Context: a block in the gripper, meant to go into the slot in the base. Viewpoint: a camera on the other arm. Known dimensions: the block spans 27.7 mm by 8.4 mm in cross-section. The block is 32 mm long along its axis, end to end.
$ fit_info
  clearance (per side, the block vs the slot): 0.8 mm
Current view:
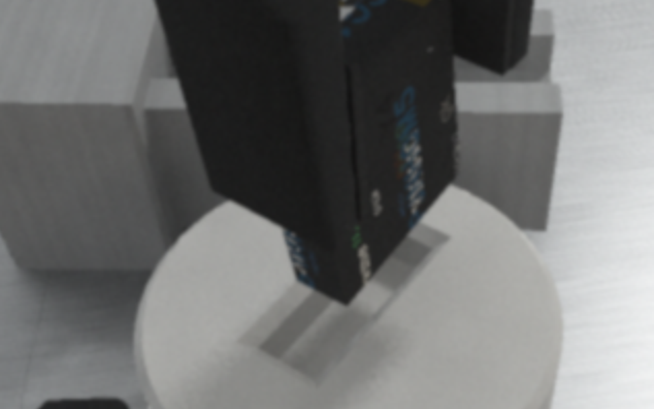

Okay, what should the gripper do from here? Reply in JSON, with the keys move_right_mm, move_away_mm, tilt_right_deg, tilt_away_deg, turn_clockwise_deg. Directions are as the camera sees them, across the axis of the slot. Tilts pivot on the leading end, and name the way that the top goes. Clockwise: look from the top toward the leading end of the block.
{"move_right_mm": -5.3, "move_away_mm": -3.7, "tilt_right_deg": 5, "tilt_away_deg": 3, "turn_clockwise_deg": 0}
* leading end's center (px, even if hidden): (381, 228)
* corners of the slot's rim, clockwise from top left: (378, 212), (433, 239), (313, 372), (255, 339)
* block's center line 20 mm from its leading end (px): (364, 123)
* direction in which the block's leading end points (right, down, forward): [0.06, 0.55, 0.83]
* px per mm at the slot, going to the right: 7.0
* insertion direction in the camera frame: [-0.02, 0.60, 0.80]
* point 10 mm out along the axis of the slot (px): (343, 240)
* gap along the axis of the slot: 8.0 mm
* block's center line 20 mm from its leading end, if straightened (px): (376, 117)
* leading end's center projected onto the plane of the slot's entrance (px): (383, 266)
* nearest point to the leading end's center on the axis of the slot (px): (344, 250)
